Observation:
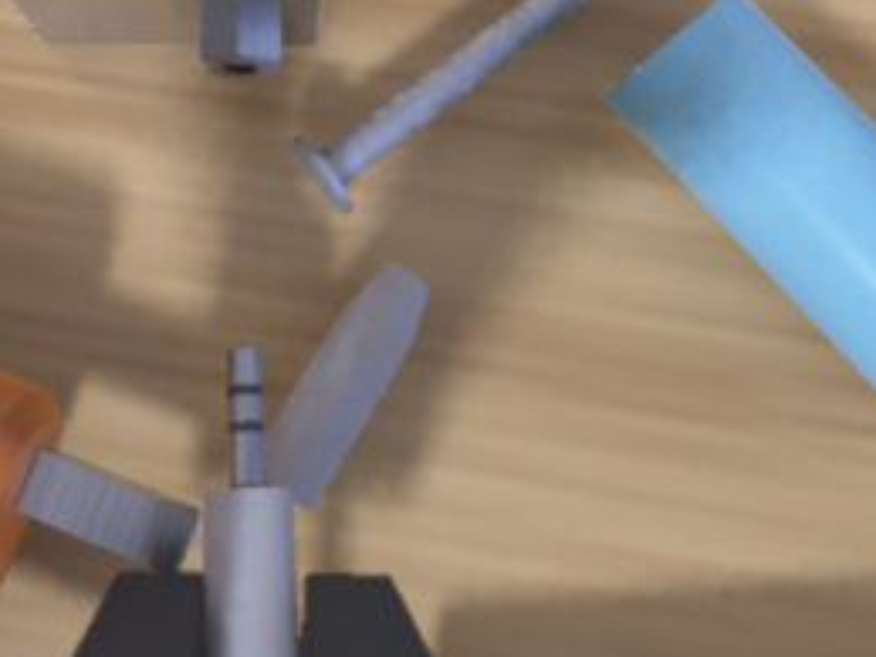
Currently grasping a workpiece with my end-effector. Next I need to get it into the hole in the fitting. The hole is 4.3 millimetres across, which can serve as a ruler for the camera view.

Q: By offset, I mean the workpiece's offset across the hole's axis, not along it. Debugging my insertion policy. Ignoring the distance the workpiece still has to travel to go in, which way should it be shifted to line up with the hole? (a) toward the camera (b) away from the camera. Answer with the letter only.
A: b
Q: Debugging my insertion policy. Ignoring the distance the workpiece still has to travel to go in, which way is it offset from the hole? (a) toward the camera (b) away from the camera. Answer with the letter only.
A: a
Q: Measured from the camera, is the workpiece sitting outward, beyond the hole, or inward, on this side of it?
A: Inward
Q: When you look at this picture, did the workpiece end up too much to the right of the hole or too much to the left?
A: right
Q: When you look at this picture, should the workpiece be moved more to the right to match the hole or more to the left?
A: left
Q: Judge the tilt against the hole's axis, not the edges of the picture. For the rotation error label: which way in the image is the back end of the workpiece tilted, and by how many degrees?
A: Right, 3°
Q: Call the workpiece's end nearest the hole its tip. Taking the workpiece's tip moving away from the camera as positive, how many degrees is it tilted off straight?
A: 12°
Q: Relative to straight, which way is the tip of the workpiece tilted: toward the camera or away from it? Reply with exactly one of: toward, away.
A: away
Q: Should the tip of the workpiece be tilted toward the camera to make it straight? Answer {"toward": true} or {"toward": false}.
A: {"toward": true}
